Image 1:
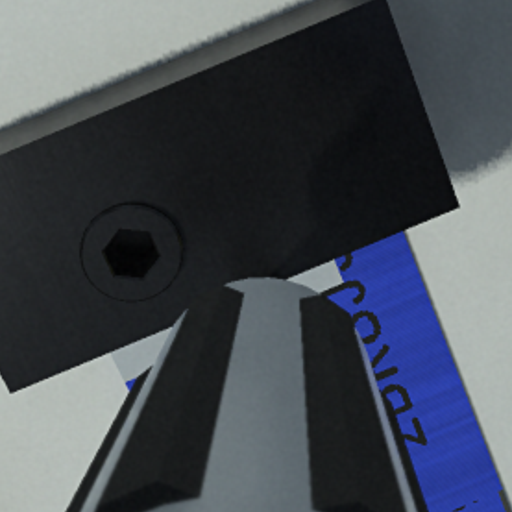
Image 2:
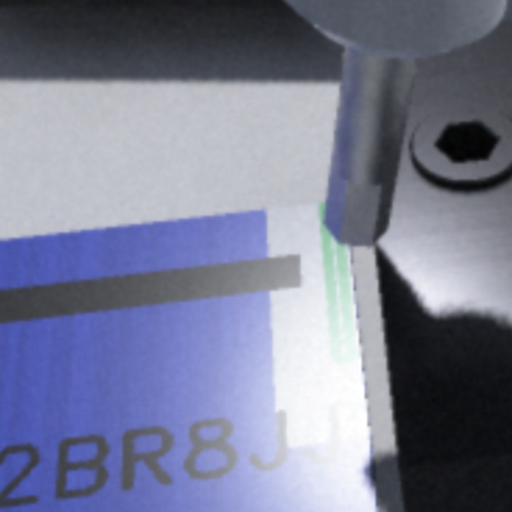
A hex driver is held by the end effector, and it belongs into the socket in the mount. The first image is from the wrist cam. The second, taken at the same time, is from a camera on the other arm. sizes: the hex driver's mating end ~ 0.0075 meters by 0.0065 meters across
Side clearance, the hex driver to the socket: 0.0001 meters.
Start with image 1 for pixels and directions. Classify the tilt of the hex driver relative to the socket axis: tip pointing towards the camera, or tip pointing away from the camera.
Away
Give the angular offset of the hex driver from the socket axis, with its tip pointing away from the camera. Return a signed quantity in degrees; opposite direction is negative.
11
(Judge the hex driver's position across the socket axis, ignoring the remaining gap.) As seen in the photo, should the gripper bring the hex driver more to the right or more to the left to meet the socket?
It should bring it more to the left.
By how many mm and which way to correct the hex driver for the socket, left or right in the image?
18.3 mm left
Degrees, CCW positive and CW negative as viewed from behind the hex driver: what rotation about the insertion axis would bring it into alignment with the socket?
5°
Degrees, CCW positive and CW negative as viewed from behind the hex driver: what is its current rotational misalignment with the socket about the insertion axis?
-5°
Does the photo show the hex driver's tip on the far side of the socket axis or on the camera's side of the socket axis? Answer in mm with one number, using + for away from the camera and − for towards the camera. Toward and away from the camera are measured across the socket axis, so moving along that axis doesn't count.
10.2
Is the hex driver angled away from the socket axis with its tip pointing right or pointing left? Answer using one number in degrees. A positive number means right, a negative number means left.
7
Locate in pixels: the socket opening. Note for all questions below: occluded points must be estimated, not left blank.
[131, 254]
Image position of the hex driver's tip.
[269, 309]
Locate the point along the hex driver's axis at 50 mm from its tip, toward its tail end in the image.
[259, 445]
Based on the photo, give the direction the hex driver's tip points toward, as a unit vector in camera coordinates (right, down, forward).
[0.05, -0.07, 1.00]
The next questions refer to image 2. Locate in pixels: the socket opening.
[467, 141]
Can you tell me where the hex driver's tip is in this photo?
[355, 229]
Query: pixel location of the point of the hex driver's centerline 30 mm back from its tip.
[387, 10]
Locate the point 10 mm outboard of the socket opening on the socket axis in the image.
[464, 80]
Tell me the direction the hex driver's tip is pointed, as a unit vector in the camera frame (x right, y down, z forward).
[-0.21, 0.70, 0.68]
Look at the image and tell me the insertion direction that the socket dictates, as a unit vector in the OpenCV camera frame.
[-0.01, 0.64, 0.76]
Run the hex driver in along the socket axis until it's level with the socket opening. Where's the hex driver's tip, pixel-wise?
[357, 241]
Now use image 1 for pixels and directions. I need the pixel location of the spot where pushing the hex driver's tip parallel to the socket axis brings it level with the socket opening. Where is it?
[268, 304]
